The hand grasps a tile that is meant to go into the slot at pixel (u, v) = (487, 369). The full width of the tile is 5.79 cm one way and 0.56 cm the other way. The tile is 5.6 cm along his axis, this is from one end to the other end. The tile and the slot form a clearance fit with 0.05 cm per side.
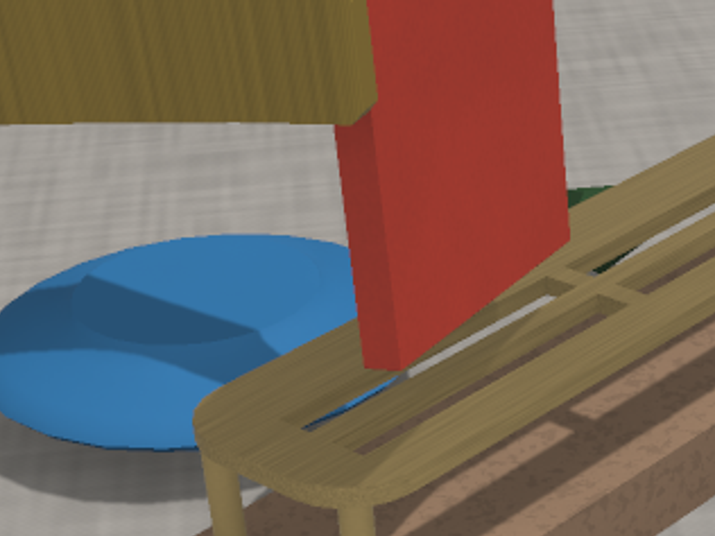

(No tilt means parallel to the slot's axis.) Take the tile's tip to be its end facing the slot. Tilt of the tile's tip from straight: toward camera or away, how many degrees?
Toward, 8°

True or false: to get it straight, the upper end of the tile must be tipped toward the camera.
True

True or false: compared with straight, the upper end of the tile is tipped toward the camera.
False

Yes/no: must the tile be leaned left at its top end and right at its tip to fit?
no

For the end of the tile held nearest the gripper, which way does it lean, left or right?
left

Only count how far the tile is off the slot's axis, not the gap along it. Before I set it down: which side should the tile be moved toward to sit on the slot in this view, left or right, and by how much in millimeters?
Right, 1.3 millimeters

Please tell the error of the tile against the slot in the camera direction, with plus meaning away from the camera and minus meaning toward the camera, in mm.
-5.5 mm

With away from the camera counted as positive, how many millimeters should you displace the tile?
5.5 mm
